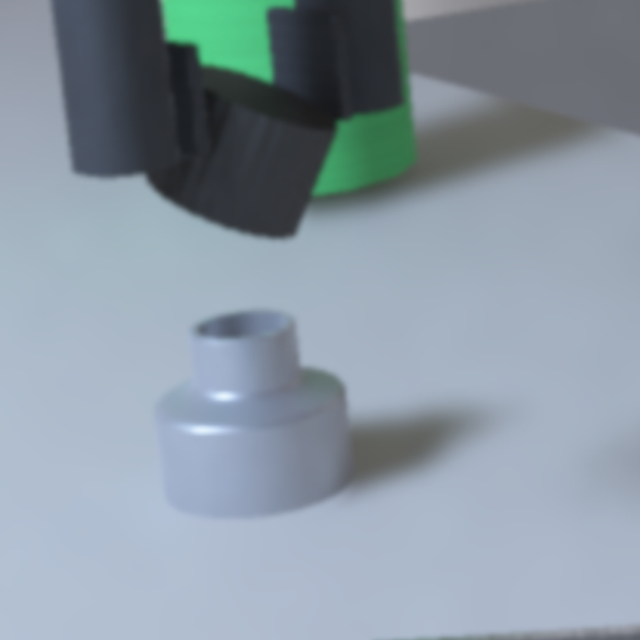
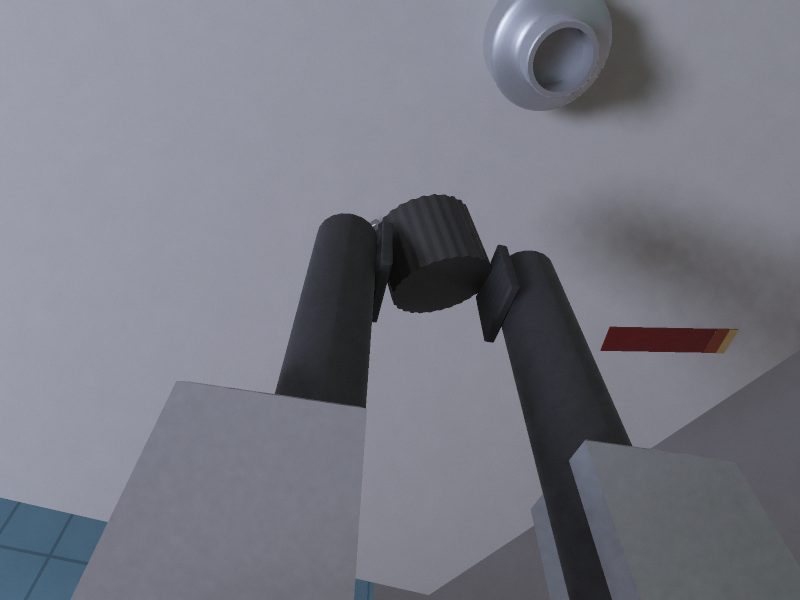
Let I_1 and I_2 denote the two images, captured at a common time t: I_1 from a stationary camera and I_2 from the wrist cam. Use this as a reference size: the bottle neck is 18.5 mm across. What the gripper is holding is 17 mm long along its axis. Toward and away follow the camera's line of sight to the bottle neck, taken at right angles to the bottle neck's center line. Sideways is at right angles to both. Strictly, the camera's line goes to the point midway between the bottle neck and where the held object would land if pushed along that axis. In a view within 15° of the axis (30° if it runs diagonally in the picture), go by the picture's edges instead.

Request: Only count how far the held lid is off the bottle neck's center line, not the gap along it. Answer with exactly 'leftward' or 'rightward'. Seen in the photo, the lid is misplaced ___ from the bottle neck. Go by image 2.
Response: leftward
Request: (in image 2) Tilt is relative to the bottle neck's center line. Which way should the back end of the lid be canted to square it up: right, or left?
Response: It should be canted left.
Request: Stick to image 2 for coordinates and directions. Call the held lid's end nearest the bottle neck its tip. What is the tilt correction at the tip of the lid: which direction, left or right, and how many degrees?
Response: Right, 2°
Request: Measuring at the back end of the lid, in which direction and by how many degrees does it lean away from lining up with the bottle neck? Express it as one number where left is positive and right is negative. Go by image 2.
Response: -2°
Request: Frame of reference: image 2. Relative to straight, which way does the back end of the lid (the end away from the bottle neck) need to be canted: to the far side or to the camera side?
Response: Camera side
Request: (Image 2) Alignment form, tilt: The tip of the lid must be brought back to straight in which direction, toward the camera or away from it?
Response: The tip must be brought back 27° away from the camera.
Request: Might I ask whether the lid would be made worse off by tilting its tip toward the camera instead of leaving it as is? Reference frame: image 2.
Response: Yes
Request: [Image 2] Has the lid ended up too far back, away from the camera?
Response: Yes
